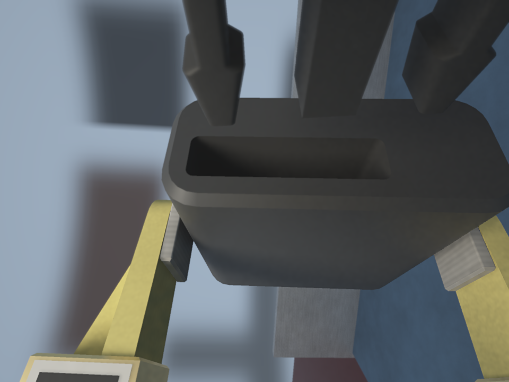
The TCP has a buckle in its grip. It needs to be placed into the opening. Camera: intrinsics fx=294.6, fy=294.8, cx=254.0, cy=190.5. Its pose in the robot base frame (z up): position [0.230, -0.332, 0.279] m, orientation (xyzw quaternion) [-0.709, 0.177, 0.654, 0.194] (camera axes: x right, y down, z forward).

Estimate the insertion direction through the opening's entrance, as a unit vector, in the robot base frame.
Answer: [-0.99, 0.00, -0.10]
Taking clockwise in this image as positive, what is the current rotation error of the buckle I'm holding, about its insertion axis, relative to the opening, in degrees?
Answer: -5°
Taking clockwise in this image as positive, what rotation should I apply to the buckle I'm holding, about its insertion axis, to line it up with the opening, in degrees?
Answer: +5°
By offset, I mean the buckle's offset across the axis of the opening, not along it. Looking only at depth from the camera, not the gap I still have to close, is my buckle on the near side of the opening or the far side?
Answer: It's on the far side.
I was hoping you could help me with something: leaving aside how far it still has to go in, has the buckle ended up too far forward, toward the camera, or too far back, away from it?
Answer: back
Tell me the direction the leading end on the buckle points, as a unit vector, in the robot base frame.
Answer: [-0.99, 0.00, -0.10]
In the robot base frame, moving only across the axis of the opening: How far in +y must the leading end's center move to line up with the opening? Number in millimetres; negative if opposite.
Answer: -0.1
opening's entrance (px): (286,156)
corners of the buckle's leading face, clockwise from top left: (210,83), (424,71), (446,112), (209,126)
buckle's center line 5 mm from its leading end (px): (330,62)
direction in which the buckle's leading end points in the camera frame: [0.02, 0.50, 0.86]
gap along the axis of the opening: 12.1 mm
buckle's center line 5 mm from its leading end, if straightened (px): (330,62)
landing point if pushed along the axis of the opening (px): (309,155)
